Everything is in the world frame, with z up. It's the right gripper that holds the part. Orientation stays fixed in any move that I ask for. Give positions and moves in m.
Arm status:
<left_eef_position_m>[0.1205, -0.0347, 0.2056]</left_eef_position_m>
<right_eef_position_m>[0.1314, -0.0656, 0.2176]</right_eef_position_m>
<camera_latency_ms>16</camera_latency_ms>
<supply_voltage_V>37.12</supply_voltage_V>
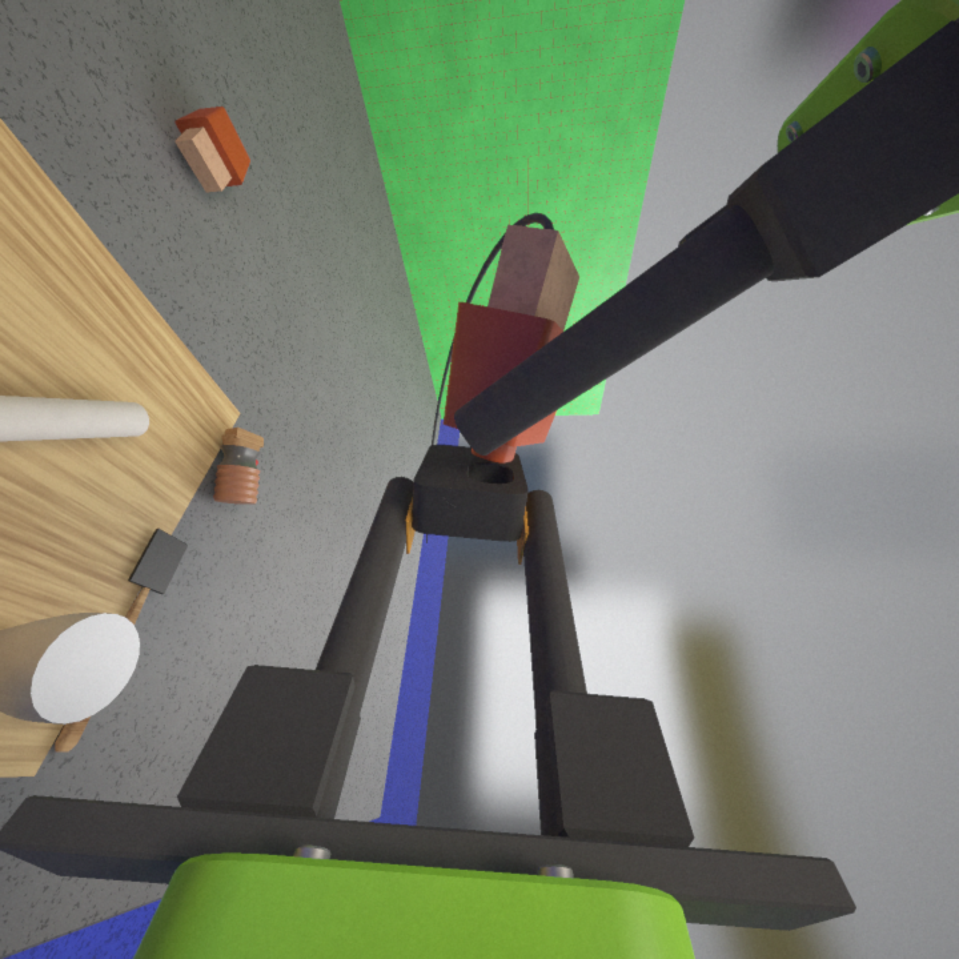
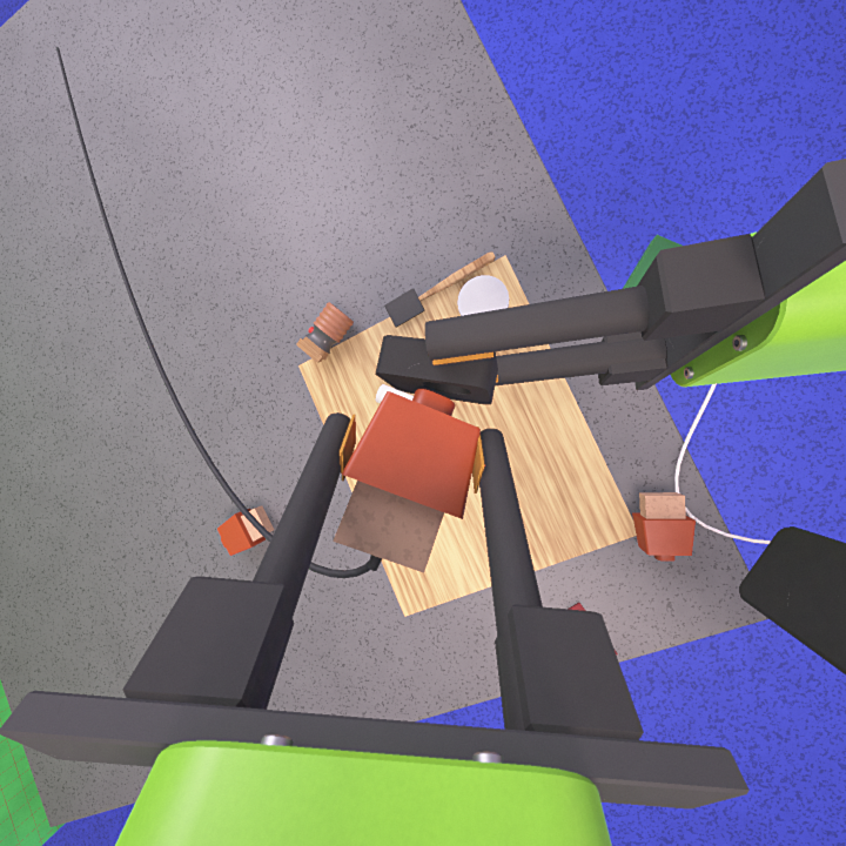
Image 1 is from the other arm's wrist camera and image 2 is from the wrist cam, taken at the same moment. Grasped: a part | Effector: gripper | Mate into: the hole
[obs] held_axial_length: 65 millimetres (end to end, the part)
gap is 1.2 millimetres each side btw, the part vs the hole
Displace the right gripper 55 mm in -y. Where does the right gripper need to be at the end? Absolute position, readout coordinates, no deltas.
[0.1314, -0.1206, 0.2176]
